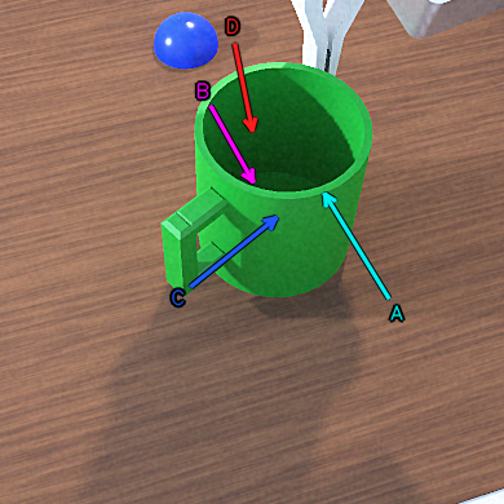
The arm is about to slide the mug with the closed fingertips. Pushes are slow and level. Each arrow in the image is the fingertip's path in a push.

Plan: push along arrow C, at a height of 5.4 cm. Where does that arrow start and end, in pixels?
From (191, 285) to (275, 218)

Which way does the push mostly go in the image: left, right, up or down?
right

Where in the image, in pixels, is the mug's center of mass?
(268, 198)

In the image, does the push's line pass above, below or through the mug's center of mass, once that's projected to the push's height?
Below it

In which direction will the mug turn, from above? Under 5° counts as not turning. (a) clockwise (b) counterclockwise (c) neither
b
